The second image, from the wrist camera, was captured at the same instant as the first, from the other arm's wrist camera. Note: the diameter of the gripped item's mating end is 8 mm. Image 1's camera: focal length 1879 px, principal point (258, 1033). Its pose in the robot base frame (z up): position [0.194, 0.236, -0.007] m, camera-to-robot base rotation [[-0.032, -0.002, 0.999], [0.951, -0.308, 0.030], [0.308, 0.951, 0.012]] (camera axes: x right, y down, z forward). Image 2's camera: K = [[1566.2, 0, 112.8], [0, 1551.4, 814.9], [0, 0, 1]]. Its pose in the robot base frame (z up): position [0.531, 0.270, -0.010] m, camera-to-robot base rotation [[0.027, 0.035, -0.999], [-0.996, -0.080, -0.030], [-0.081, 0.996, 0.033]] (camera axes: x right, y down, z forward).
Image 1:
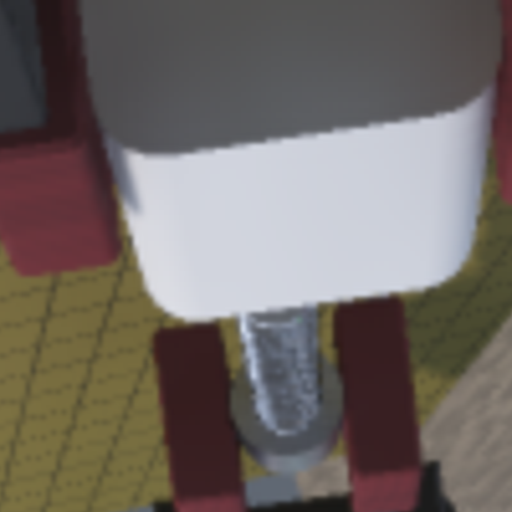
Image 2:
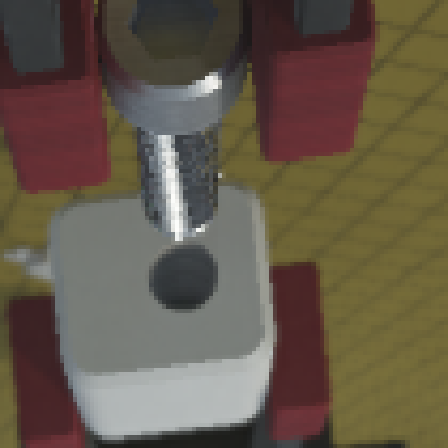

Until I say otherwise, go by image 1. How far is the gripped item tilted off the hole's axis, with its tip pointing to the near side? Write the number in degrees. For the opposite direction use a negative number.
0
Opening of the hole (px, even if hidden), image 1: (261, 163)
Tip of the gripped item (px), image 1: (274, 285)
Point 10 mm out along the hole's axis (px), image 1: (267, 216)
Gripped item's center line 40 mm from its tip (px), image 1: (289, 419)
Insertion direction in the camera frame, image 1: [-0.05, 0.02, -1.00]
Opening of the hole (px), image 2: (183, 276)
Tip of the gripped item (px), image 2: (180, 201)
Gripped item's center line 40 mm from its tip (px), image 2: (172, 19)
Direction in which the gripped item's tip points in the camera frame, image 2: [0.06, -0.04, 1.00]
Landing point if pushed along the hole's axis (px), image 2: (183, 276)
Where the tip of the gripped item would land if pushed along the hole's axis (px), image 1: (260, 164)
